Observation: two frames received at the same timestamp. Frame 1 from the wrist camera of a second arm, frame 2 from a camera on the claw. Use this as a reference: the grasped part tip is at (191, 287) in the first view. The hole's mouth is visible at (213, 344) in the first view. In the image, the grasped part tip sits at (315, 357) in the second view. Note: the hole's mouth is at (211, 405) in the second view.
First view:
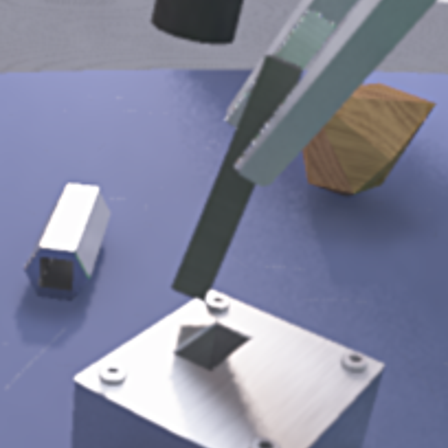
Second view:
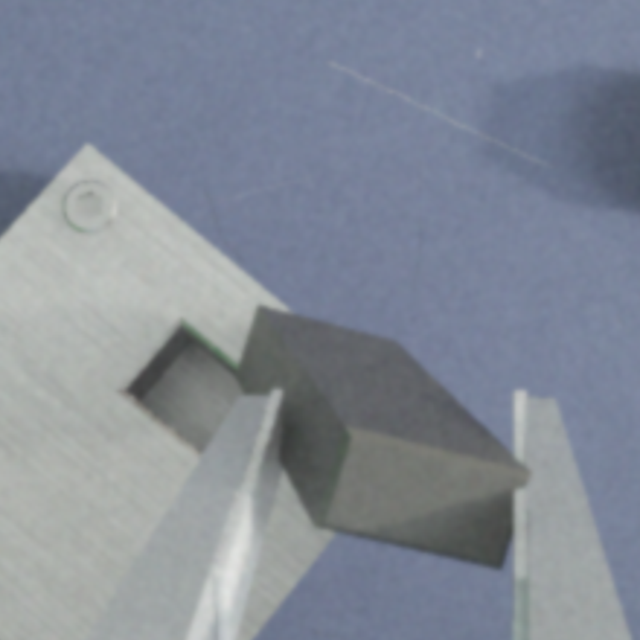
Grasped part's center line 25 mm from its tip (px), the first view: (233, 187)
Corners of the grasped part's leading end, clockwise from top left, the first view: (181, 273), (208, 285), (202, 302), (172, 290)
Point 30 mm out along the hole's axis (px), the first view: (231, 222)
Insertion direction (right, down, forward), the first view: [-0.07, 0.87, 0.48]
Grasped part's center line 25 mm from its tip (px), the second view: (356, 410)
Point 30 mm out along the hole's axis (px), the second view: (196, 387)
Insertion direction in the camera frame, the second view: [-0.12, 0.25, 0.96]
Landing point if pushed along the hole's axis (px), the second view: (314, 362)
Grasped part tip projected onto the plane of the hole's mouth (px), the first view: (187, 316)
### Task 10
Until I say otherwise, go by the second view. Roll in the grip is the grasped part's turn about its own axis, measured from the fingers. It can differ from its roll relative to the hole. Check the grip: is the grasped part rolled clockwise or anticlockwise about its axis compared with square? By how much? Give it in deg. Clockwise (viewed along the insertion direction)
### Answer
17 deg clockwise
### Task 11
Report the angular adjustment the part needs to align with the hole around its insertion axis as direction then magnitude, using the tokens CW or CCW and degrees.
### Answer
CW 24
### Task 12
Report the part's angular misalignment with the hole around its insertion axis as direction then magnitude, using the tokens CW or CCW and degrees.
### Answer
CCW 24
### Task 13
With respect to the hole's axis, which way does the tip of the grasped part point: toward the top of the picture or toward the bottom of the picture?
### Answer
Up
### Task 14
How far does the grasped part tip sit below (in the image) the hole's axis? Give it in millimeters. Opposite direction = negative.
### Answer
-5
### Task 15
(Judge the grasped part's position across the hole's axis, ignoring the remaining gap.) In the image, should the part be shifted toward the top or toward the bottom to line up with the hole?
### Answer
Toward the bottom
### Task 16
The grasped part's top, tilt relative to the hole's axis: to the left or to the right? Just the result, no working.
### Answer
Right
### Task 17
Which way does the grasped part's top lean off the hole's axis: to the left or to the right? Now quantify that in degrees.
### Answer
9 deg right
